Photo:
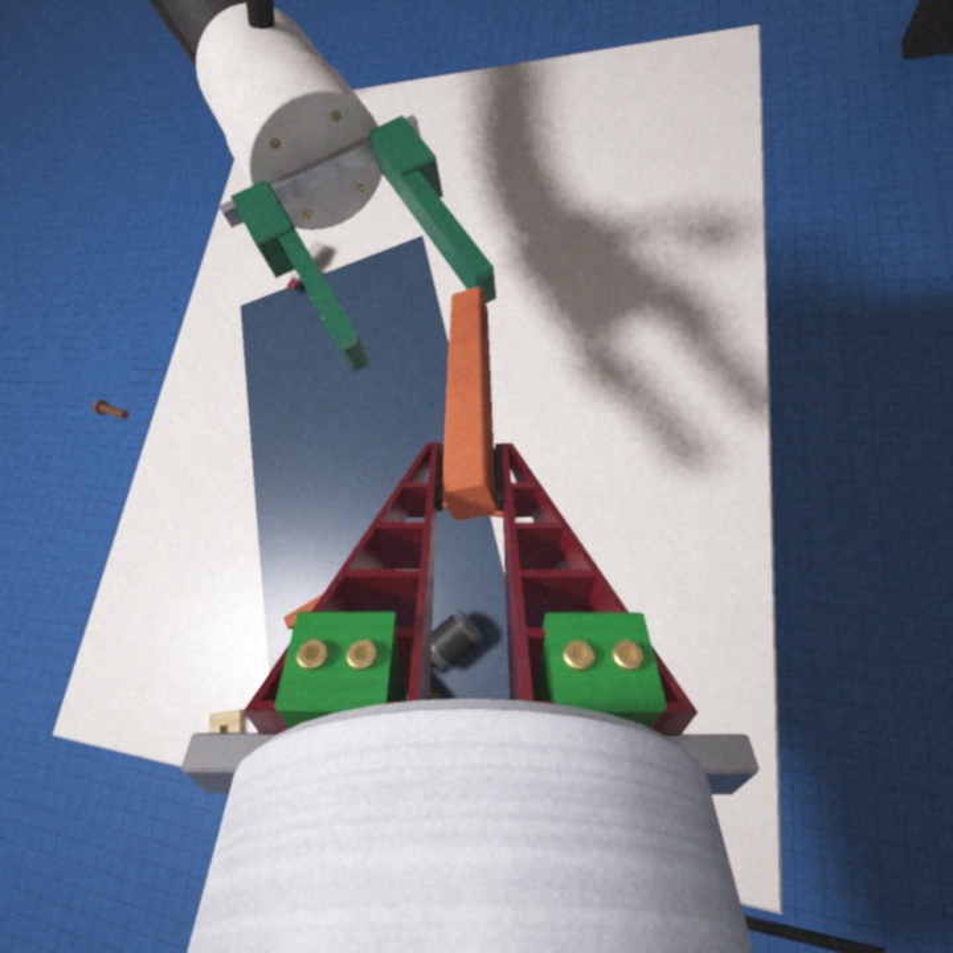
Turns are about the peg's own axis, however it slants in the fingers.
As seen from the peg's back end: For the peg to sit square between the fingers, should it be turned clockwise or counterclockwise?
clockwise
